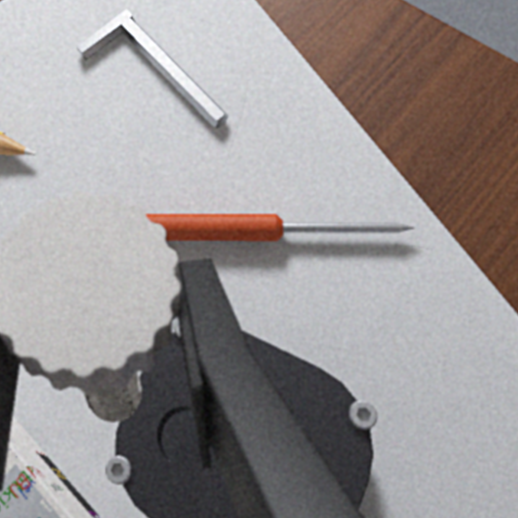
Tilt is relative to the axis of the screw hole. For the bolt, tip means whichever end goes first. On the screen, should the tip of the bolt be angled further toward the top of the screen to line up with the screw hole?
Yes
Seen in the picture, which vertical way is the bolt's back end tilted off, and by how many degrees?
Up, 6°
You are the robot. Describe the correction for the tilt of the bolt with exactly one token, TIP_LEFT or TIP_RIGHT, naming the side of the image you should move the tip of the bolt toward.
TIP_RIGHT
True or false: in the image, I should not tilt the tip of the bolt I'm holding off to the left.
True
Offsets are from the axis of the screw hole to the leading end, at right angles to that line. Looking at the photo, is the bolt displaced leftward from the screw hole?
Yes
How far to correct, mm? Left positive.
-12 mm
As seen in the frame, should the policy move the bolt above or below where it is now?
Below
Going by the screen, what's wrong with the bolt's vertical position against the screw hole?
It's high
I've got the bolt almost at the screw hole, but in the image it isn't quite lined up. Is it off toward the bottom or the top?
top
